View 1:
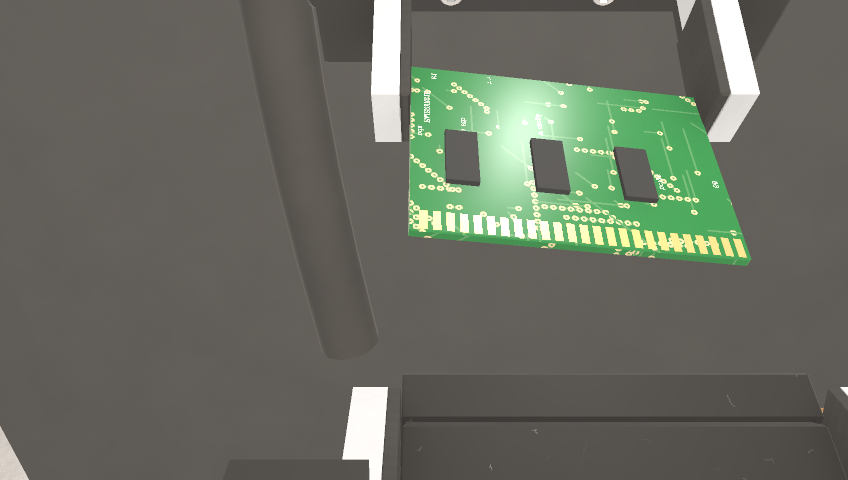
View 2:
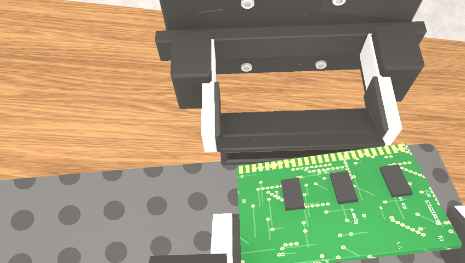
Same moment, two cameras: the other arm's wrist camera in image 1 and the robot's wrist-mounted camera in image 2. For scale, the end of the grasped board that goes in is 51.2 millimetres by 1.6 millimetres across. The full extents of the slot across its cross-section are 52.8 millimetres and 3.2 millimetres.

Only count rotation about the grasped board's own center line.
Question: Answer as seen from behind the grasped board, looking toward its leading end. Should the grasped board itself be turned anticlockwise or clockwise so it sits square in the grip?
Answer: Clockwise

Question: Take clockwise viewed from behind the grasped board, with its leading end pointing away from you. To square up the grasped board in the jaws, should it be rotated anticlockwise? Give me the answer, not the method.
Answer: No

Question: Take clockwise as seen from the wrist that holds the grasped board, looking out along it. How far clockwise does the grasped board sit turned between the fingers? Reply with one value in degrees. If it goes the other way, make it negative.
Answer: -8

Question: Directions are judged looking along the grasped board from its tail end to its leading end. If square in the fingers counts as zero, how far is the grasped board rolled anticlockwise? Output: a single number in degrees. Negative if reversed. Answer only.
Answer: +8
